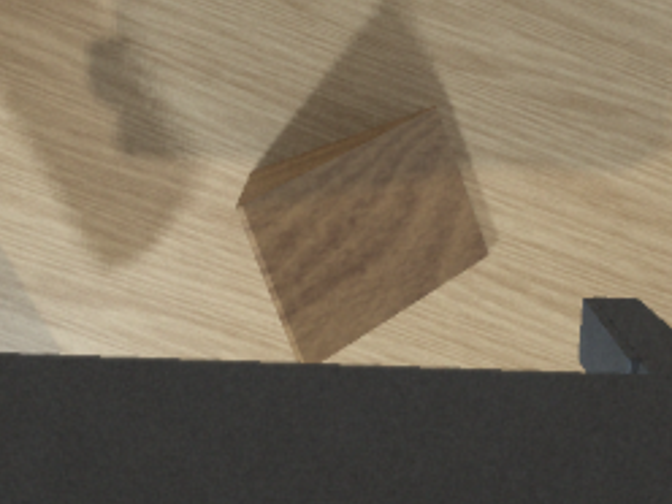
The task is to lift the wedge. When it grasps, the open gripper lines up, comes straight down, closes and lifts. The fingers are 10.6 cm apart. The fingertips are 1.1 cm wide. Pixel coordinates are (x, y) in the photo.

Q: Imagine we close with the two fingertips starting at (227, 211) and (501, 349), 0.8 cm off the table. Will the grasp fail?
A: Yes.
